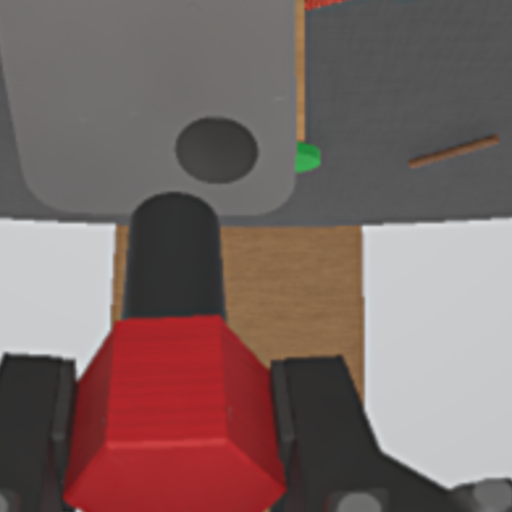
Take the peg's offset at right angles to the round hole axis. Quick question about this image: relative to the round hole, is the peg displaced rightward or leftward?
It's displaced leftward.
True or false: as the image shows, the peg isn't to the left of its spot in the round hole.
False
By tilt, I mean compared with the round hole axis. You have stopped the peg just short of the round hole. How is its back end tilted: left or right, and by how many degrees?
Right, 6°
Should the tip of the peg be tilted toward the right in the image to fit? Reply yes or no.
yes
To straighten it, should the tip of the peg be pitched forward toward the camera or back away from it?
The tip should be pitched forward toward the camera.
